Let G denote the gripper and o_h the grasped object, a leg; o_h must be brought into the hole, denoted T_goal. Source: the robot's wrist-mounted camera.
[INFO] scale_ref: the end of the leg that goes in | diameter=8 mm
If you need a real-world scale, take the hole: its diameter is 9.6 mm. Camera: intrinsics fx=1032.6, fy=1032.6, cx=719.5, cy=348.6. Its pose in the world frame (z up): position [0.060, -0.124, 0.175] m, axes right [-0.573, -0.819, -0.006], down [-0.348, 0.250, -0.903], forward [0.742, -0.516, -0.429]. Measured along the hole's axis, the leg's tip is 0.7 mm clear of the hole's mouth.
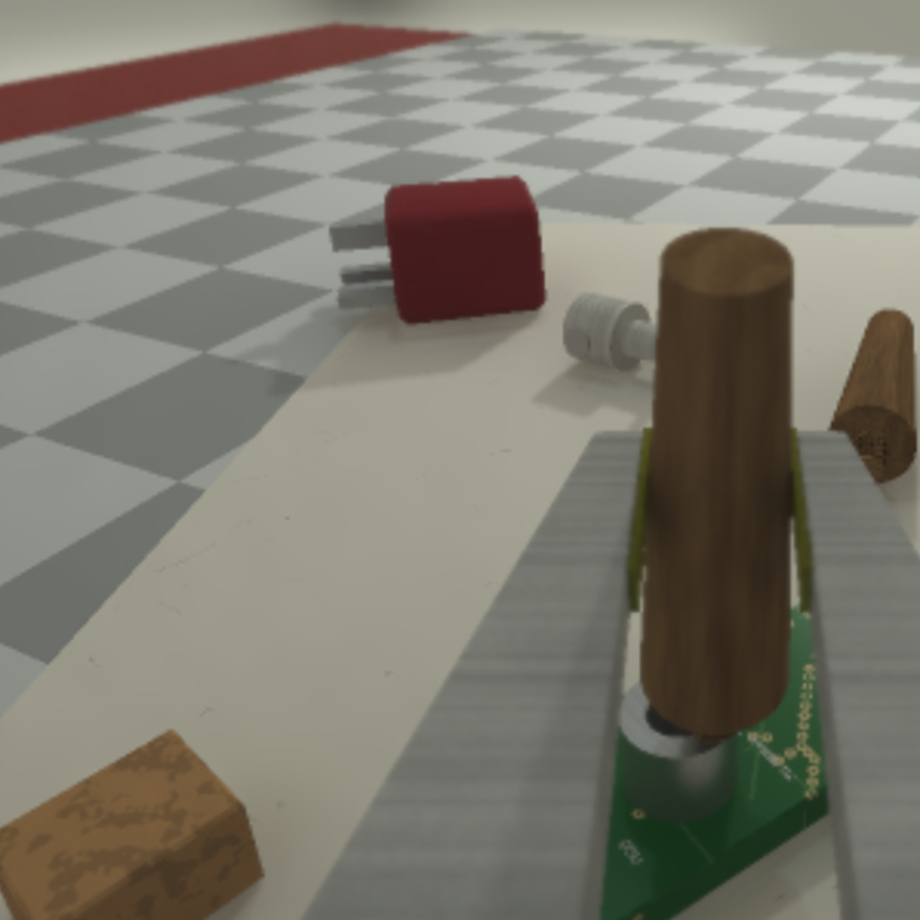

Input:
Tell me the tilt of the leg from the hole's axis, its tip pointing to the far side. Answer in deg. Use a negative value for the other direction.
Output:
10

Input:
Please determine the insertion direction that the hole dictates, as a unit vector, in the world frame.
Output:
[0.00, 0.00, -1.00]

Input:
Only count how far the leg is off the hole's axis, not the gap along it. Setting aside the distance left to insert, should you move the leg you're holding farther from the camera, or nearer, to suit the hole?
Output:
Farther

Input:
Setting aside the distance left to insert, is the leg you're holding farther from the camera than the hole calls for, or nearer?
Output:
Nearer

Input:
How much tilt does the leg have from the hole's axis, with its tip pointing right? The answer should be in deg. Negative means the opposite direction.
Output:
-1

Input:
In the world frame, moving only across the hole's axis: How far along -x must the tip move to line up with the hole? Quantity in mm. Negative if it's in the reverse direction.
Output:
-5.1

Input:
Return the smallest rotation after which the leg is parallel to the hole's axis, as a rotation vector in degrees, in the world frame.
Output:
[4, 9, 0]
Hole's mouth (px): [678, 711]
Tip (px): [713, 720]
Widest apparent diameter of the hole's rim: 64 px
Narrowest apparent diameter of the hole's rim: 48 px
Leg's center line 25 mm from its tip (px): [716, 605]
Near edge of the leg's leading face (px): [713, 743]
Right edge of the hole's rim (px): [710, 709]
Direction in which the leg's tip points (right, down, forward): [-0.02, 0.82, 0.58]
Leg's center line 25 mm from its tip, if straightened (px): [711, 582]
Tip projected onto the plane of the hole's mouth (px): [713, 724]
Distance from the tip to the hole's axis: 5.8 mm
